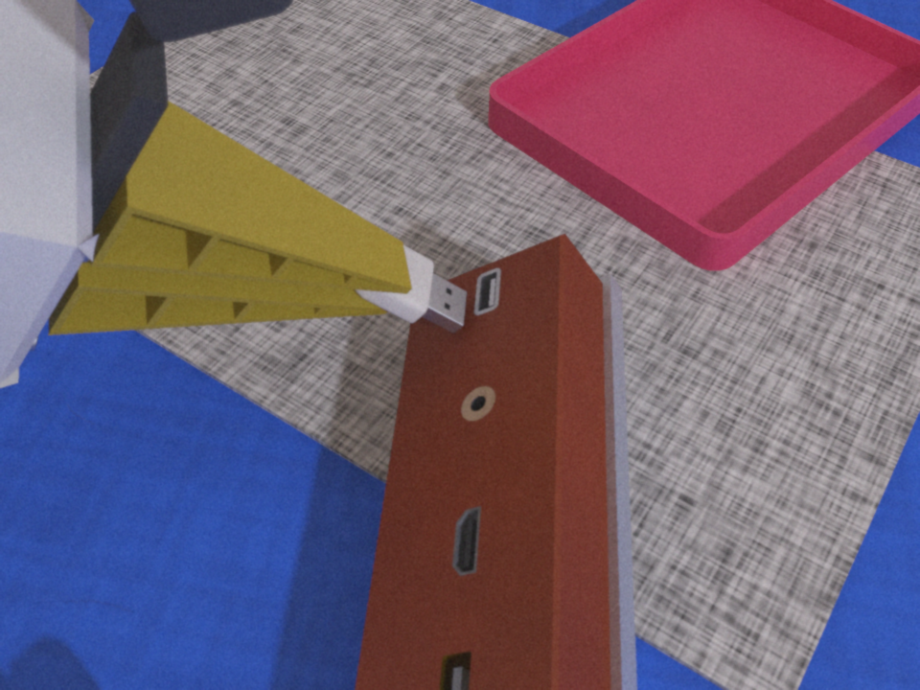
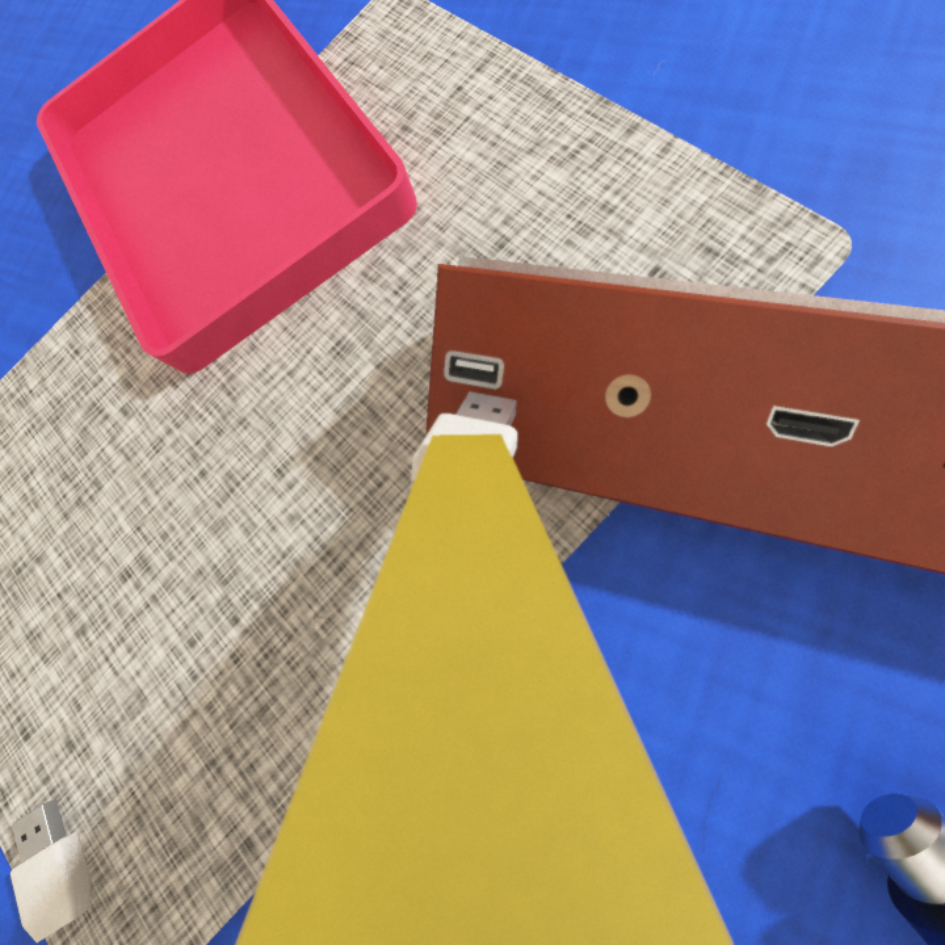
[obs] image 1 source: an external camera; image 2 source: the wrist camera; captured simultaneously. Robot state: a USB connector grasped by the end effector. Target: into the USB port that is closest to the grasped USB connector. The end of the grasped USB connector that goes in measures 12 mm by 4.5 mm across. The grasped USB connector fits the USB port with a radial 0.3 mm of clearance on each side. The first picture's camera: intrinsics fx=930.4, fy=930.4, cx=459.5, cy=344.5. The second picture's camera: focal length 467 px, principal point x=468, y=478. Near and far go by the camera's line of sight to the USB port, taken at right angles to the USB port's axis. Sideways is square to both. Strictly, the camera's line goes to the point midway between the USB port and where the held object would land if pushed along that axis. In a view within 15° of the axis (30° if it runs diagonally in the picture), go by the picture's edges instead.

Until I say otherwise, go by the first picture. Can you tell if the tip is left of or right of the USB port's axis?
left

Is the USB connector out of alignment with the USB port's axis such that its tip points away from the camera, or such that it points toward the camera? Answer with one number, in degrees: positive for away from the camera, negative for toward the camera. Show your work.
Tip at x=460, y=312
10 mm back along its center line: x=429, y=295
If it were straight, that would be at x=439, y=290
The difference has a component of 4.2 px away from the camera
At about 2.2 px/mm, that's 4.2 / 2.2 = 1.9 mm
Its back end leans asin(1.9 / 10) = 11° that way, so its tip points toward the camera
So: -11

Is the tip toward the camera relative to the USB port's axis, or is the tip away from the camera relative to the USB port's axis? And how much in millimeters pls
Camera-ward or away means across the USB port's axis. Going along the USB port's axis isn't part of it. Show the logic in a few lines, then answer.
The first picture: tip at x=460, y=312, USB port at x=487, y=291
The second picture: tip at x=492, y=403, USB port at x=473, y=369
Let g be the gap along the axis, d the offset away from the first picture's camera, and s the offset to the right in the first picture
s ≈ -9.1 mm
In the first picture it looks 0.6 mm out along the axis: 0.8 g + 0.6 d + 0.01 s = 0.6
In the second picture it looks -0.4 mm out along the axis: 0.33 g + 0.94 d - 0.04 s = -0.4
Solving: g = 2.0 mm, d = -1.5 mm
So: 1.5 mm toward

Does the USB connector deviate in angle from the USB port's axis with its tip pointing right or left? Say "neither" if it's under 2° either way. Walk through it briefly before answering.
Tip at x=460, y=312
10 mm back along its center line: x=429, y=295
If it were straight, that would be at x=439, y=290
The difference has a component of 11.3 px left
At about 3.85 px/mm, that's 11.3 / 3.85 = 2.9 mm
Its back end leans asin(2.9 / 10) = 17° that way, so its tip points right
So: right

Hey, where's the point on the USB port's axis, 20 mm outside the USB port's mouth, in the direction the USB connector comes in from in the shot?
x=445, y=244

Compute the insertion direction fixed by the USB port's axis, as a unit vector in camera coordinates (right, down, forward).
[0.55, 0.56, 0.62]

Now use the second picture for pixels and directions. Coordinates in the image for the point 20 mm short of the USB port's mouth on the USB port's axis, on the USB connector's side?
x=445, y=385

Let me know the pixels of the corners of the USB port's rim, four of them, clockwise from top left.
x=450, y=355, x=499, y=363, x=496, y=384, x=448, y=375

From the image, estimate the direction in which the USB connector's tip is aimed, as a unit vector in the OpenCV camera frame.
[0.32, -0.66, 0.68]

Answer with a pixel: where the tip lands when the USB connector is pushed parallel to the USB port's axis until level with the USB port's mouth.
x=494, y=401

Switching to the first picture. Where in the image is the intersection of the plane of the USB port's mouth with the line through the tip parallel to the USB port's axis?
x=464, y=317

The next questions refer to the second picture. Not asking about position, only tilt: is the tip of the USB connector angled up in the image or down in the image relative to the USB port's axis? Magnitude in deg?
20° up

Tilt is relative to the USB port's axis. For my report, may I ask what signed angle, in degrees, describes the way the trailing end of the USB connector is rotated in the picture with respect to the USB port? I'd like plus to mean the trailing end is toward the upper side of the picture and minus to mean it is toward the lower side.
-20°
